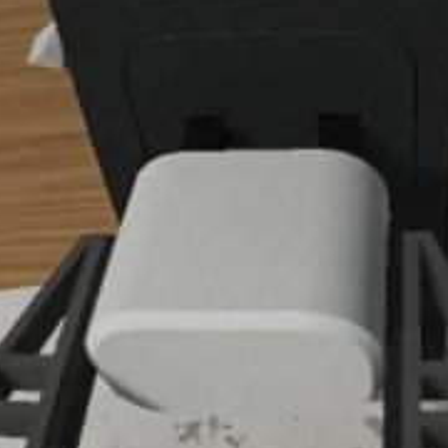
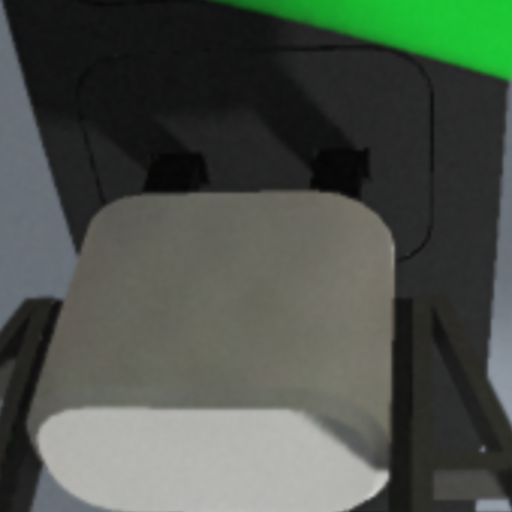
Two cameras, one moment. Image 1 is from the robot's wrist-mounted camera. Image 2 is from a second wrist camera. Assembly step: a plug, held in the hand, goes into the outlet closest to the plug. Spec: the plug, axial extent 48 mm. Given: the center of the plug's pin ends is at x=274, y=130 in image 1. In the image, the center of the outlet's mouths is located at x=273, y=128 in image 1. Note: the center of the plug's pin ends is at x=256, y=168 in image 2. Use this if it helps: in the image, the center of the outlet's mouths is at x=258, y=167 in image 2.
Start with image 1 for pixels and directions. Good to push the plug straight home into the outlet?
Yes. It's lined up and straight, so push it straight in.
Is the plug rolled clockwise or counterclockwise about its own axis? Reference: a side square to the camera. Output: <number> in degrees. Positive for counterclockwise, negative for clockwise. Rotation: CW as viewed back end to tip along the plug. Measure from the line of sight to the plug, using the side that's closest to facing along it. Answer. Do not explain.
15
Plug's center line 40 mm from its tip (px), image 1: x=239, y=325
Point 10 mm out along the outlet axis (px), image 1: x=265, y=168
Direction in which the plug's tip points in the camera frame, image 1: [0.00, -0.75, 0.66]
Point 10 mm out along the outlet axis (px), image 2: x=250, y=216
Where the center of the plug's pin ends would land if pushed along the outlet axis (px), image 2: x=256, y=166
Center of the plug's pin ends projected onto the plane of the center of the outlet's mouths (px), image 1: x=275, y=128
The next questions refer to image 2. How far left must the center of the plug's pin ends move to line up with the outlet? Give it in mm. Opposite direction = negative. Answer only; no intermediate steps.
-0.2
